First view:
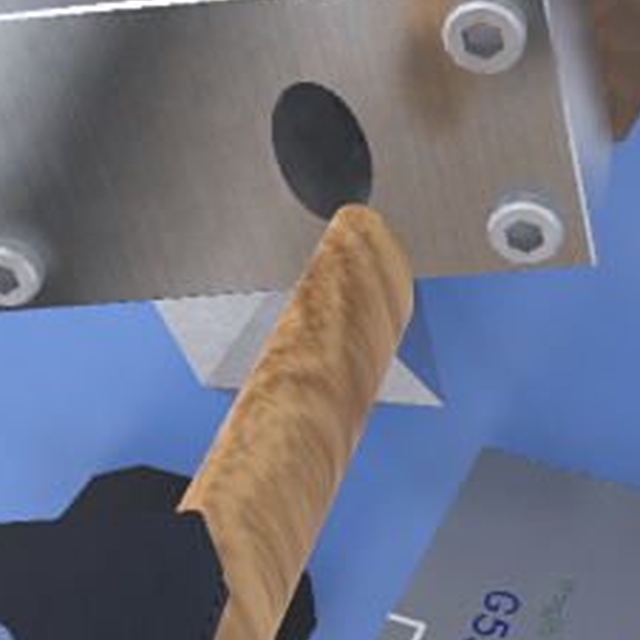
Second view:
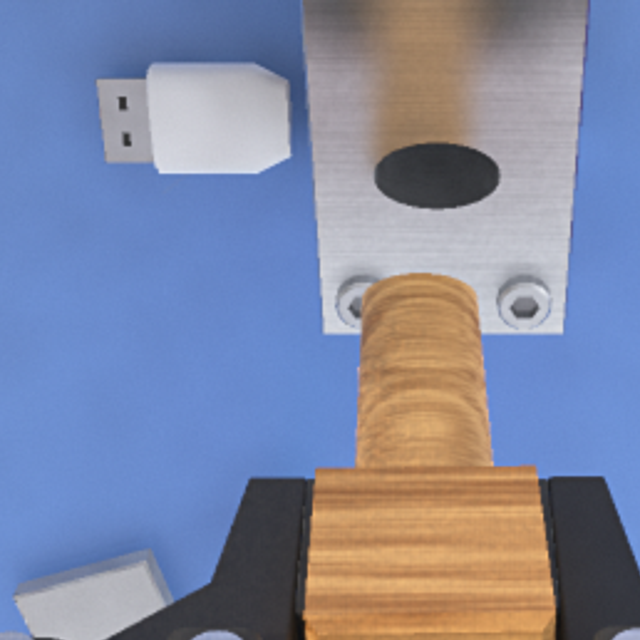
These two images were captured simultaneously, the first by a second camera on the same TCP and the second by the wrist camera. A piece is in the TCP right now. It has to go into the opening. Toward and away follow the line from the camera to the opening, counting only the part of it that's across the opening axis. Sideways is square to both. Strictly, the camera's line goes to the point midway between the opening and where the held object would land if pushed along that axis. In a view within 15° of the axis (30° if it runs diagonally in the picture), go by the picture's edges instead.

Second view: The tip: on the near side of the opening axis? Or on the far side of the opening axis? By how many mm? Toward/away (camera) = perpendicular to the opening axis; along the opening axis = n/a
7 mm to the far side
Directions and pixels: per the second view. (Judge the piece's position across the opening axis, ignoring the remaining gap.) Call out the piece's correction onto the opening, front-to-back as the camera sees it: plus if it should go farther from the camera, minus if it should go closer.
-7 mm
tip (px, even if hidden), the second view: [419, 296]
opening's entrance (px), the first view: [322, 154]
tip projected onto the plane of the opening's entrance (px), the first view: [405, 166]
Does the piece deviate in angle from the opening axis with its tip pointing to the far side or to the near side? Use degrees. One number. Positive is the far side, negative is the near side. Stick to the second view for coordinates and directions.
5
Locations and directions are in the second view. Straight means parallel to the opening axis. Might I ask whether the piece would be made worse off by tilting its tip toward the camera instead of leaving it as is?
No
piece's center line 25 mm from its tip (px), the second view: [422, 417]
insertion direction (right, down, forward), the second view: [-0.02, -0.69, 0.72]
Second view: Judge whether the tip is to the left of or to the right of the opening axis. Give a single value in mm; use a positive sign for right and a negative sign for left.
-2
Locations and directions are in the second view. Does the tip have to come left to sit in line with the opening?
no
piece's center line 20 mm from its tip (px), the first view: [291, 438]
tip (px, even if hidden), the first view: [373, 266]
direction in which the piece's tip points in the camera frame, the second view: [-0.03, -0.62, 0.78]
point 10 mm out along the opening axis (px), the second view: [437, 221]
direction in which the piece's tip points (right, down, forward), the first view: [0.14, -0.51, 0.85]
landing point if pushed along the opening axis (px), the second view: [420, 229]
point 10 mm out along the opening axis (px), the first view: [296, 220]
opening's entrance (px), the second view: [437, 176]
